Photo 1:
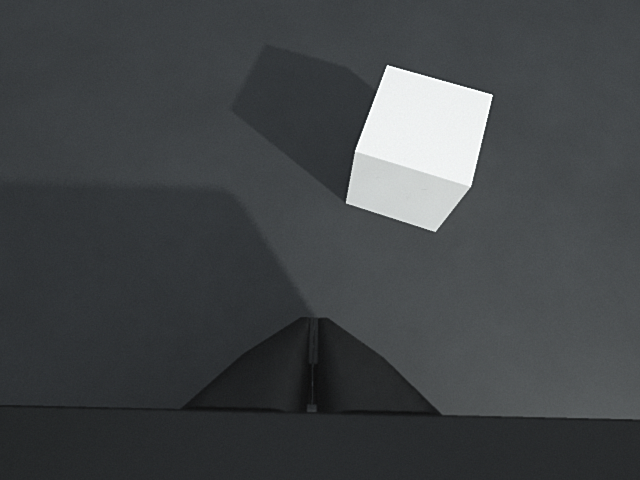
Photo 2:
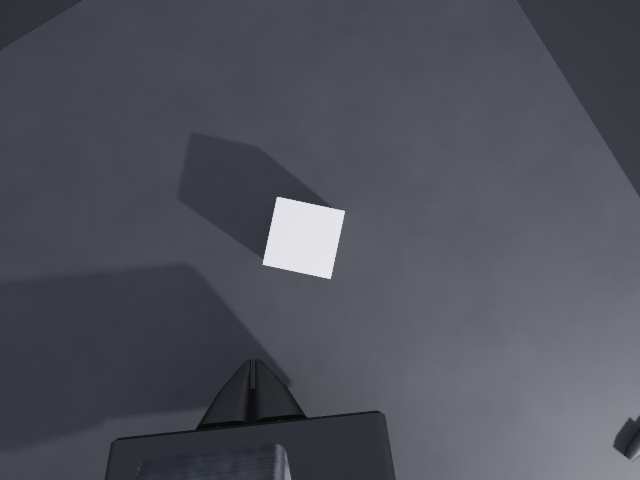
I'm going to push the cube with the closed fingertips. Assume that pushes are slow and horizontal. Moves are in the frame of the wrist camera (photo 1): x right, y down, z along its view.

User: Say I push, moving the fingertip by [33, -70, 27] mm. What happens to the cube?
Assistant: It slides, and turns clockwise by about 15° (seen from above).

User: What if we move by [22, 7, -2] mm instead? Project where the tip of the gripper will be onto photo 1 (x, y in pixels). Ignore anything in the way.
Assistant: [381, 360]

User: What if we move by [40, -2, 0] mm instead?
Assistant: [431, 330]

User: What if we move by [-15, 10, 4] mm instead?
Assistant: [271, 362]
